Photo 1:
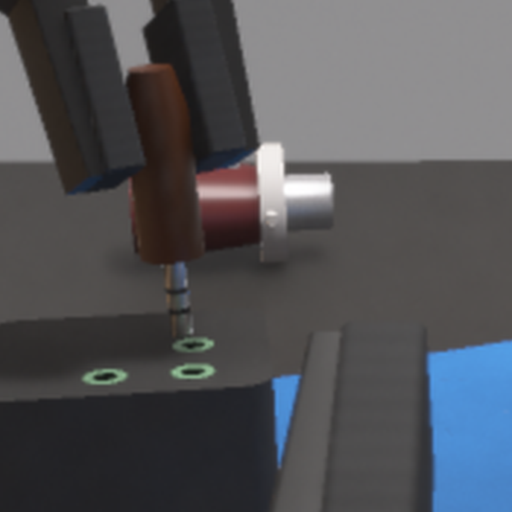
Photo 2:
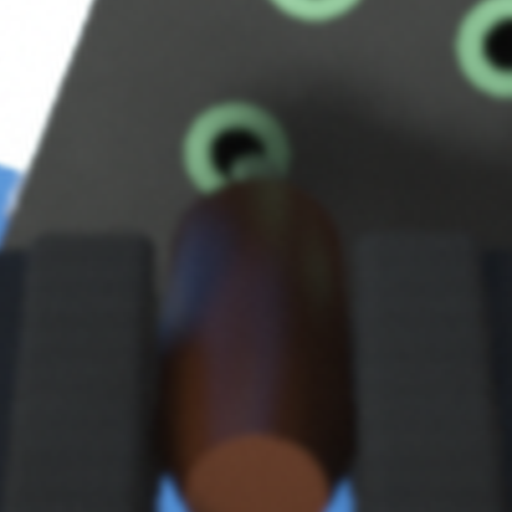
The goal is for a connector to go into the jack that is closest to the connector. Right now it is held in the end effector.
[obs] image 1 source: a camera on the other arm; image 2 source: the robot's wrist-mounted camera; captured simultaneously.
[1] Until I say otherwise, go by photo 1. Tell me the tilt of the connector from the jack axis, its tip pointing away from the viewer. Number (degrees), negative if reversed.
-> 1
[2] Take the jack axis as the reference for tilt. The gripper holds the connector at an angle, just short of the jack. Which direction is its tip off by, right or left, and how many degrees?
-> Right, 3 degrees
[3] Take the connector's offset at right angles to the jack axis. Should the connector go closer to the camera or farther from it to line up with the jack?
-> Closer
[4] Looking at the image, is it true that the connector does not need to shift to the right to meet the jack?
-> No
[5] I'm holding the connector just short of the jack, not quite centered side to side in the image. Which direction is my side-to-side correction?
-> Rightward.
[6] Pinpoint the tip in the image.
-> x=182, y=335
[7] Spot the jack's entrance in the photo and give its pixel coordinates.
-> x=193, y=345
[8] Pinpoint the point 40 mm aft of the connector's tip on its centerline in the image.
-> x=153, y=97
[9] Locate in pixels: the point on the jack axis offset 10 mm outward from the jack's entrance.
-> x=189, y=287
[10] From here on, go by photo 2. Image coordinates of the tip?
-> x=256, y=179
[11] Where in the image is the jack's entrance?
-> x=237, y=153
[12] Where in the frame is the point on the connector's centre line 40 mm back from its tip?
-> x=256, y=455
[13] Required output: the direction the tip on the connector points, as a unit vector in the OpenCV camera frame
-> [0.00, -0.39, 0.92]
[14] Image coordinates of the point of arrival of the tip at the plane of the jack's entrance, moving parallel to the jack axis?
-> x=257, y=170
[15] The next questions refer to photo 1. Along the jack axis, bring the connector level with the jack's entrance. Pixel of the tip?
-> x=183, y=344
